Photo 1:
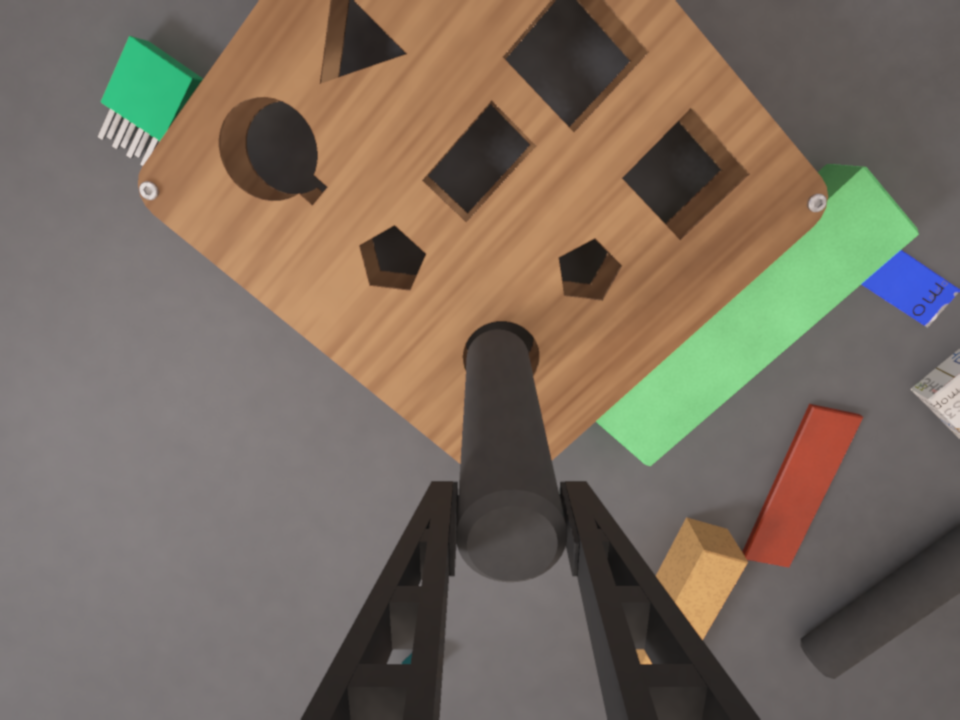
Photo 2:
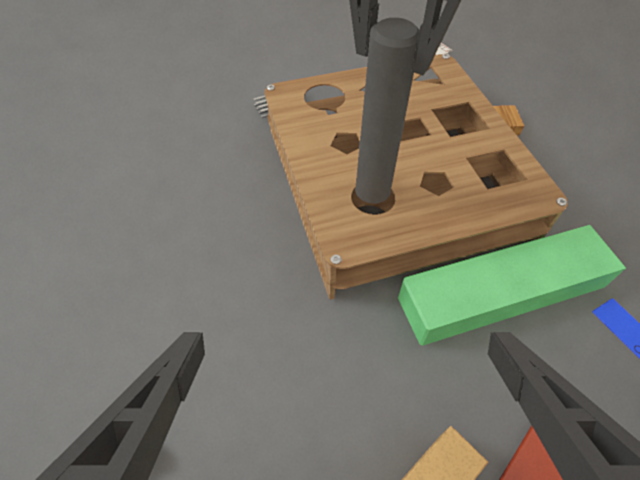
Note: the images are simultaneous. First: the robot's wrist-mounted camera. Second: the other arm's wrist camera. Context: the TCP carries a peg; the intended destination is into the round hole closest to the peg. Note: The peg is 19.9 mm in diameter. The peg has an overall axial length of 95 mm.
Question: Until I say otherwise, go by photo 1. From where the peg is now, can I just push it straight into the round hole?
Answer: Yes. It's lined up and straight, so slide it straight in.
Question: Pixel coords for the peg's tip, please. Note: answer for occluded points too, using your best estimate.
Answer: [497, 356]
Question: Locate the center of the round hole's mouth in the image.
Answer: [501, 357]
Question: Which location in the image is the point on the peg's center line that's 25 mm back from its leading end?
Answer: [499, 387]
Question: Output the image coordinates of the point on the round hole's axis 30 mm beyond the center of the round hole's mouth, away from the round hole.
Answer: [504, 395]
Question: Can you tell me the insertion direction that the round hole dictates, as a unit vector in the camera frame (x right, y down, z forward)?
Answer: [0.00, -0.35, 0.94]
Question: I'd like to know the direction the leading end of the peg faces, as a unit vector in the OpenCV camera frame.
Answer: [0.00, -0.35, 0.94]
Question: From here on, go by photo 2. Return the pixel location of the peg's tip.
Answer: [372, 192]
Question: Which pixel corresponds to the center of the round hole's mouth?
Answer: [373, 197]
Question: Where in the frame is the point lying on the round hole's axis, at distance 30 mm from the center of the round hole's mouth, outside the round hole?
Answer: [379, 158]
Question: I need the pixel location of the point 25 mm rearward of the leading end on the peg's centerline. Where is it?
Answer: [377, 159]
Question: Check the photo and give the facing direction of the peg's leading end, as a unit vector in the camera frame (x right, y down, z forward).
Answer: [-0.01, 0.57, 0.82]
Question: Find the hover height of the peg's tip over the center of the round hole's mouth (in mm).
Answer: 3
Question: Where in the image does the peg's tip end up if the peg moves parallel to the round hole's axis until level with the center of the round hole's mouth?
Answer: [372, 195]
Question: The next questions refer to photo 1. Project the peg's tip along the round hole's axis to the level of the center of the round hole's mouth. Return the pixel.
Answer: [497, 354]
